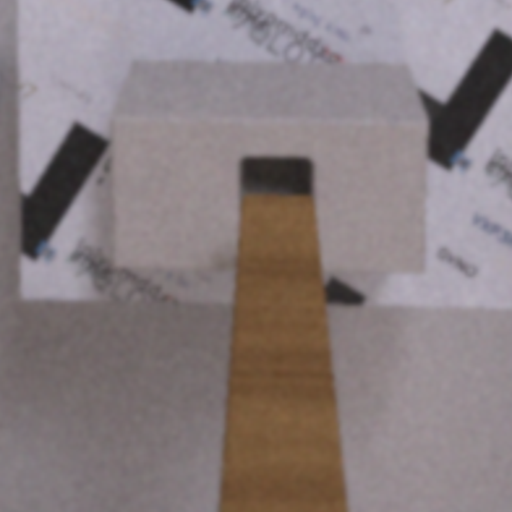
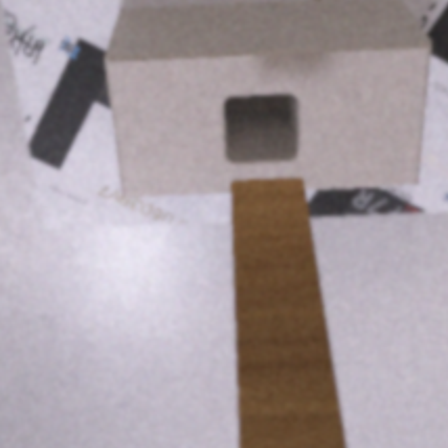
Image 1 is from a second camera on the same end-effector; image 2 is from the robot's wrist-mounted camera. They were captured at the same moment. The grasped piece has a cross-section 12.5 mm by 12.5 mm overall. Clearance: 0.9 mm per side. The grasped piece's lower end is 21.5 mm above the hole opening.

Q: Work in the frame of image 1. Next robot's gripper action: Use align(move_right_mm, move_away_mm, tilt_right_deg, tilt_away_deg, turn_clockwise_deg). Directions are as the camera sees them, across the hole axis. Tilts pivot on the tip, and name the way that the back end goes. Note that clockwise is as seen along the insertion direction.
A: align(-0.3, 4.5, 0, 6, 0)
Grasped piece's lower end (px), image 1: (277,232)
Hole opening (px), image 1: (276,193)
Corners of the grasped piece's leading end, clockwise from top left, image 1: (241,194), (315,195), (314,270), (240,269)
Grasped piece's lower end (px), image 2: (267,207)
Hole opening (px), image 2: (261,129)
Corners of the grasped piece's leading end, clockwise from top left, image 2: (230,180), (304,176), (302,234), (232,236)
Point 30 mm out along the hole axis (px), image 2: (272,211)
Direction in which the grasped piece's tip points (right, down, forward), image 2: [-0.02, -0.59, 0.81]
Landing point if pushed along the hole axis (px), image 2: (260,150)
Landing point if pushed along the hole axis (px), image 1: (277,170)
